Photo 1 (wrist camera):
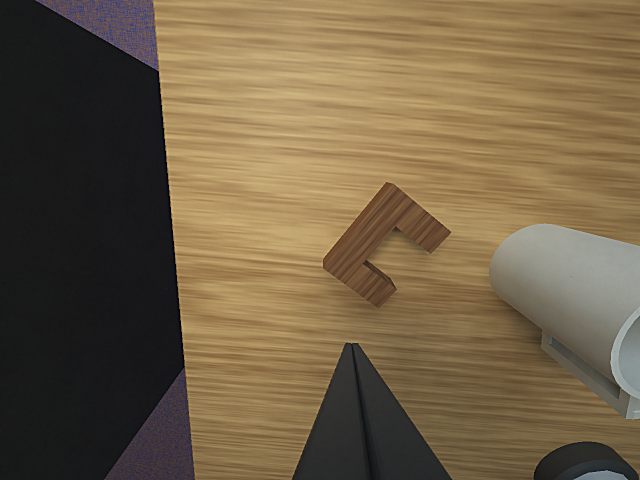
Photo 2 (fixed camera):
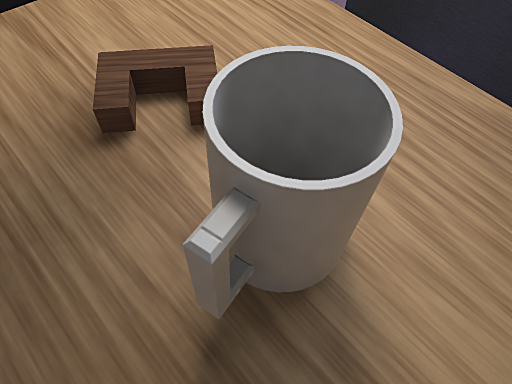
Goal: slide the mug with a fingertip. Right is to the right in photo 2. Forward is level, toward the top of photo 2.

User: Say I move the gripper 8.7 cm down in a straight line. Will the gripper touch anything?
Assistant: No
